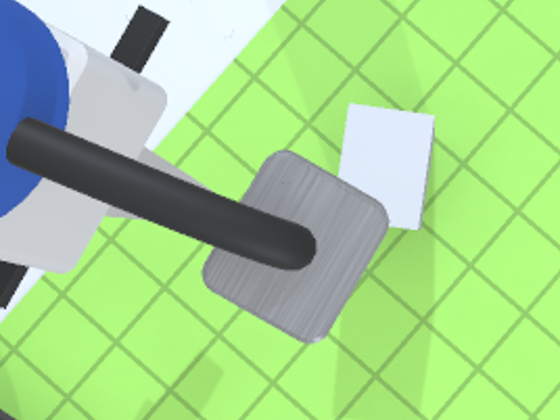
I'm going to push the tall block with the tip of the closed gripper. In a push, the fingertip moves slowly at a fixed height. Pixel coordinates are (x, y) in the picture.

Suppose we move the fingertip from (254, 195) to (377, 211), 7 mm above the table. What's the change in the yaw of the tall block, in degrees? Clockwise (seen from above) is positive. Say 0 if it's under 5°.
-22
